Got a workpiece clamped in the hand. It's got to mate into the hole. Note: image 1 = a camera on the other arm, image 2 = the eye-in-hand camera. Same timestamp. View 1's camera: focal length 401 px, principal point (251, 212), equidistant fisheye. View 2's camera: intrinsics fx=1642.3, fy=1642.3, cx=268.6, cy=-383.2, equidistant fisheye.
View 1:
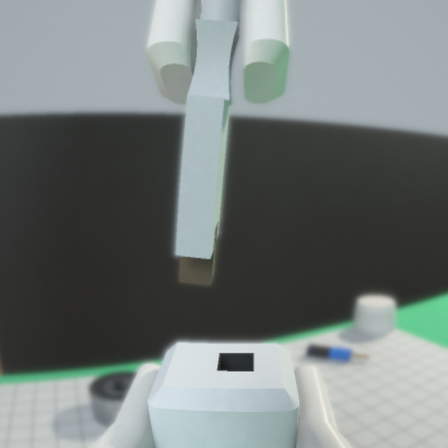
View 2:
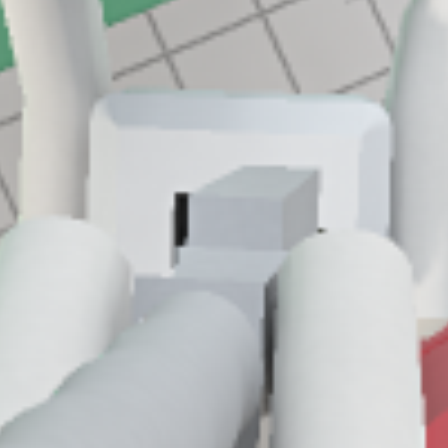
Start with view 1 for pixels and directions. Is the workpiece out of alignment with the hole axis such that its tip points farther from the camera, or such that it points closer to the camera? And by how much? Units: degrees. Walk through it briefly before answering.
If it were straight, the workpiece would be seen about 70° from end-on
It's seen about 70° from end-on
Its rear end leans 70 - 70 = 0°
Answer: 0 deg
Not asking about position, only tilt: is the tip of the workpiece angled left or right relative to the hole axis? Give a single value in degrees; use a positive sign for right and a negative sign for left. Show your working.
Tip at (196, 279)
30 mm back along its center line: (214, 71)
If it were straight, that would be at (193, 71)
The difference has a component of 20.9 px right
At about 7.18 px/mm, that's 20.9 / 7.18 = 2.9 mm
Its rear end leans asin(2.9 / 30) = 6° that way, so its tip points left
Answer: -6
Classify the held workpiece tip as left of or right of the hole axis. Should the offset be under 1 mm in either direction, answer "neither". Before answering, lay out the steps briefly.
Tip at (196, 279), hole at (235, 361)
Gap along the axis ≈ 14.2 mm
Pushed straight in, it lands at (200, 360)
Its miss has a component of 34.9 px left
Scale that way ≈ 6.24 px/mm
Offset = 34.9 / 6.24 = 5.6 mm
Answer: Left
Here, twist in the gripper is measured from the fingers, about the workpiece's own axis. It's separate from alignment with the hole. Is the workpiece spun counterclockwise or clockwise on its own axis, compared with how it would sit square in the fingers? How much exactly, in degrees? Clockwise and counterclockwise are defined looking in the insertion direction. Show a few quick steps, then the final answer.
Across its tip, its midline runs from (181, 277) to (212, 280)
Square in the fingers, that would run from (181, 277) to (212, 280)
So it's rolled about 0°
Answer: 0 deg
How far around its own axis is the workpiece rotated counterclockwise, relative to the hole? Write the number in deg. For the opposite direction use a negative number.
0
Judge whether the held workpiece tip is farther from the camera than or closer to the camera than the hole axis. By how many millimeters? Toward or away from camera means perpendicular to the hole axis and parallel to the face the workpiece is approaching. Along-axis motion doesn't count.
0.6 mm farther
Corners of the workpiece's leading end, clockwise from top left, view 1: (183, 272), (214, 275), (211, 286), (178, 282)
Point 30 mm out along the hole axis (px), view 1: (233, 171)
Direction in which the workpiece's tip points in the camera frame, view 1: [-0.10, 0.98, 0.18]
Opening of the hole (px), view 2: (212, 232)
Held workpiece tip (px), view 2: (287, 263)
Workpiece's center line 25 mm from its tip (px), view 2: (233, 328)
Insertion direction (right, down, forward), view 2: [0.02, 0.25, 0.97]
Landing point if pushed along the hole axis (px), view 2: (289, 236)
